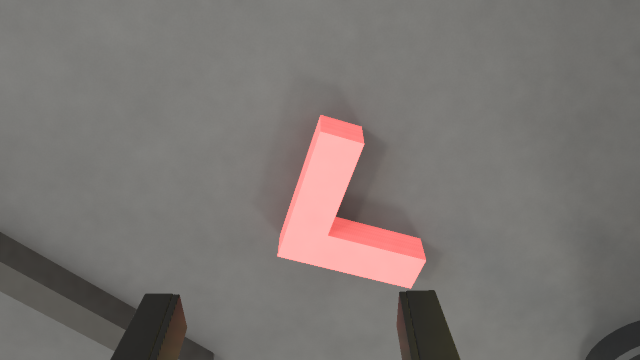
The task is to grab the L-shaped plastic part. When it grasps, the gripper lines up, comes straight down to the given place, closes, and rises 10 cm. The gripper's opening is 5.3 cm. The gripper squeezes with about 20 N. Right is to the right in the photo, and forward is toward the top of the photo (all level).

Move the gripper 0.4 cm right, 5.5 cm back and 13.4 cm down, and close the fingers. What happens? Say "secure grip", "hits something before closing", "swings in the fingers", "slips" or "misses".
secure grip

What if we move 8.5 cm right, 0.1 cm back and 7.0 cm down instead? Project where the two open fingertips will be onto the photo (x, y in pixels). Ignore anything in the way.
[459, 173] and [604, 171]

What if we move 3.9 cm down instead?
[214, 219] and [381, 217]

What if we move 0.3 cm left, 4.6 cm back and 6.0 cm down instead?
[229, 280] and [361, 279]

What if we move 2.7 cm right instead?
[292, 312] and [507, 310]

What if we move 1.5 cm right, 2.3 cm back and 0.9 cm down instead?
[255, 344] and [439, 342]
